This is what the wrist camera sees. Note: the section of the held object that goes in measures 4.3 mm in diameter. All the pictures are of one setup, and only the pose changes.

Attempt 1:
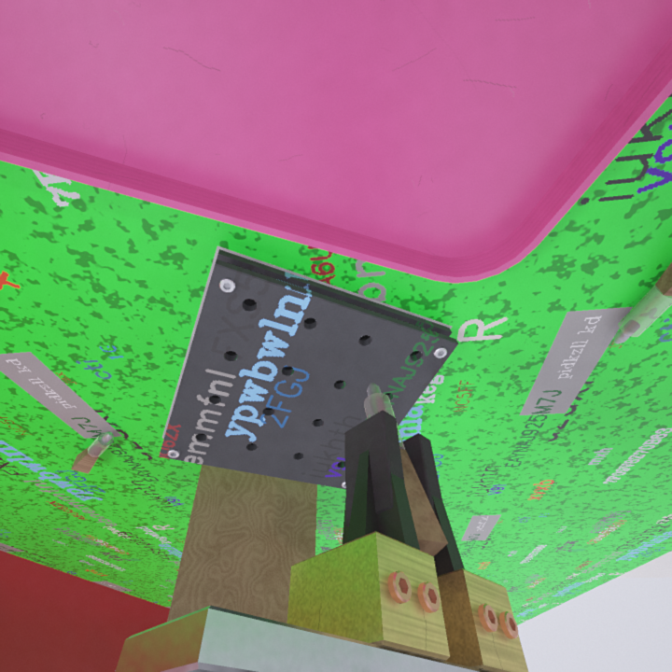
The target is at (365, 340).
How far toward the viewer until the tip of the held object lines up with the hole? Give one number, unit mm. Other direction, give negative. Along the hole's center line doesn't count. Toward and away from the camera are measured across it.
2
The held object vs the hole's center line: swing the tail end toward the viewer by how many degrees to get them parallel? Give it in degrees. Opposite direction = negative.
1

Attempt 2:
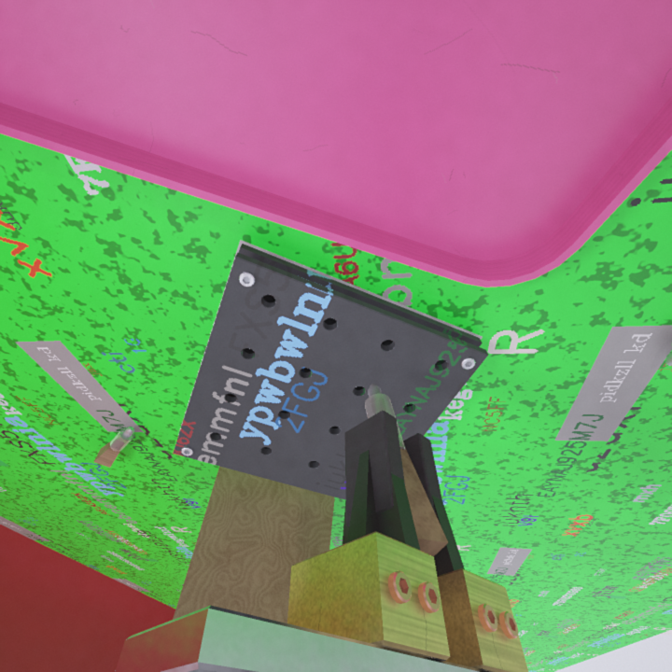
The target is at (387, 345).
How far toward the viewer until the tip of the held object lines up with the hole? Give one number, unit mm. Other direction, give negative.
5
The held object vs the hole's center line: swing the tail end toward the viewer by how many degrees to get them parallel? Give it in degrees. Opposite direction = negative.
3
